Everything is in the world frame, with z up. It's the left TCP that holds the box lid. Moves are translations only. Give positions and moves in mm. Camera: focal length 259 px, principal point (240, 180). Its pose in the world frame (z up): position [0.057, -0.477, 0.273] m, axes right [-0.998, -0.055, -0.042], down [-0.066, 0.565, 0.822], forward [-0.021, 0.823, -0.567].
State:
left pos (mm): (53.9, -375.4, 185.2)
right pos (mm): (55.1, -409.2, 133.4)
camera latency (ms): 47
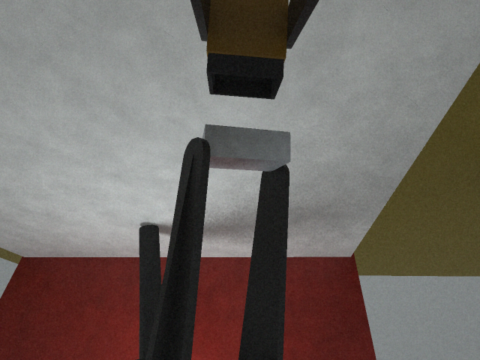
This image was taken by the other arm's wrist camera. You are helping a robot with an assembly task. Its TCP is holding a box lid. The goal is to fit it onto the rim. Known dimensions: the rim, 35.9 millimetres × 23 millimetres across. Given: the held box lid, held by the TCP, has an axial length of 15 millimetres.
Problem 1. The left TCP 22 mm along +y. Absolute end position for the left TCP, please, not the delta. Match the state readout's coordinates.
(53.9, -353.4, 185.2)
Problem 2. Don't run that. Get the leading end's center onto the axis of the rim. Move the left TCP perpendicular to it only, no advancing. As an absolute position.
(55.2, -379.8, 187.4)
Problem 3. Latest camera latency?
47 ms
